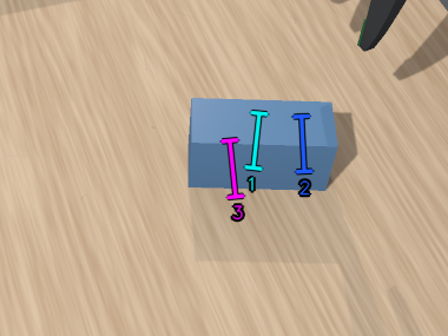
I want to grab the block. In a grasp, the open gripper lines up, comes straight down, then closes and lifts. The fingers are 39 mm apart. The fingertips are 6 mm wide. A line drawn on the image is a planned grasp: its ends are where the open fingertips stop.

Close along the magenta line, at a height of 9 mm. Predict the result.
A finger hits the block on the way in.
